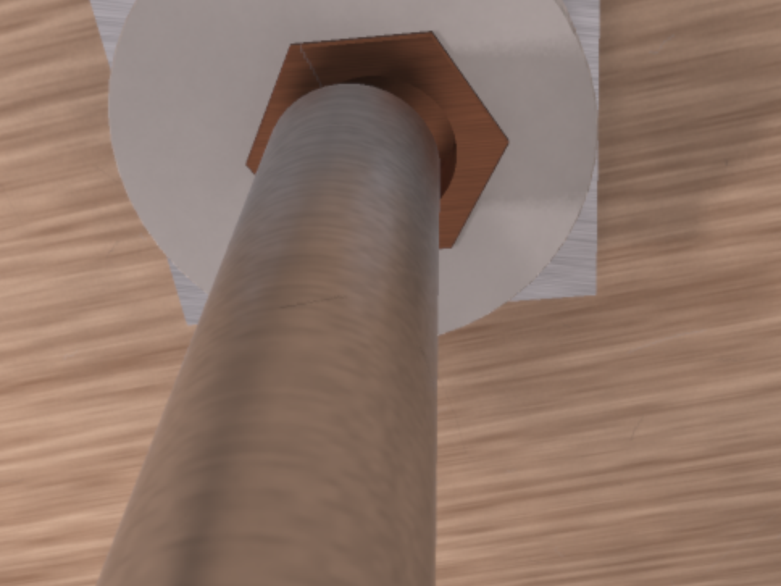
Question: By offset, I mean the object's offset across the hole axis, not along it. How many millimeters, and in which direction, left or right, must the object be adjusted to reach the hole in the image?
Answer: 3 mm, right

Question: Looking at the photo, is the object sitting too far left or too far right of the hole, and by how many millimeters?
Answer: Too far left, 3 mm

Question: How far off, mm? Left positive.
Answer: 3 mm

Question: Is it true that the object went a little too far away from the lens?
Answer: No

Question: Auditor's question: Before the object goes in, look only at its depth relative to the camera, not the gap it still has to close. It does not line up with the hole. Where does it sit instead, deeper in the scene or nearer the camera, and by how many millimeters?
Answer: Nearer the camera, 2 mm
